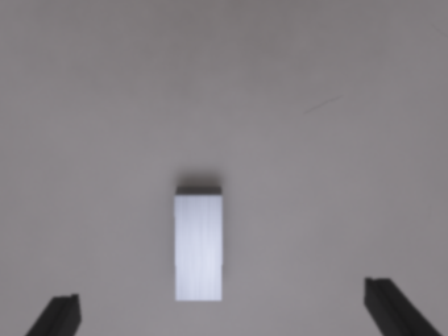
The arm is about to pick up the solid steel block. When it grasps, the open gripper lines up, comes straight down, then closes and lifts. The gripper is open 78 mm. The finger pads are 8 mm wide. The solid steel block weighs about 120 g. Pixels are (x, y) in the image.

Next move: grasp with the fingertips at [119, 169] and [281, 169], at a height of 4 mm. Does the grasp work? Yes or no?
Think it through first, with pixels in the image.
Way in: clear.
Between the pads: nothing. They close 6 mm to the side of it.
Answer: No
